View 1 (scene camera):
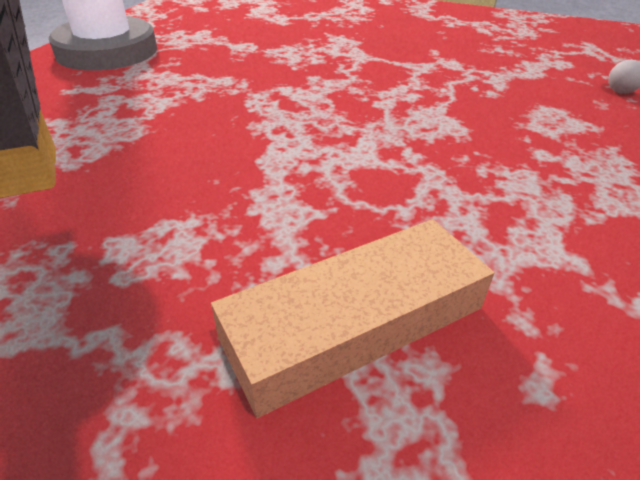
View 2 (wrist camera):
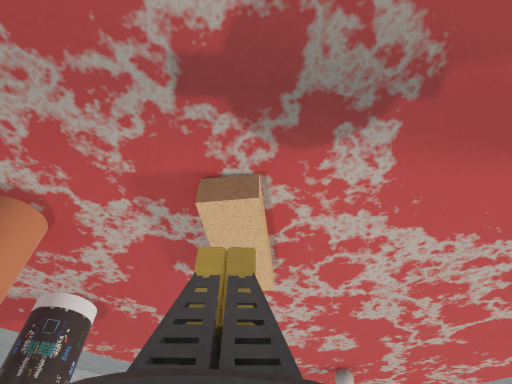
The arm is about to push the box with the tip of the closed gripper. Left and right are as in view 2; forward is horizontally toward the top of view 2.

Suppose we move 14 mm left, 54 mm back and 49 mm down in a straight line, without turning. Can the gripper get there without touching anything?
Yes.
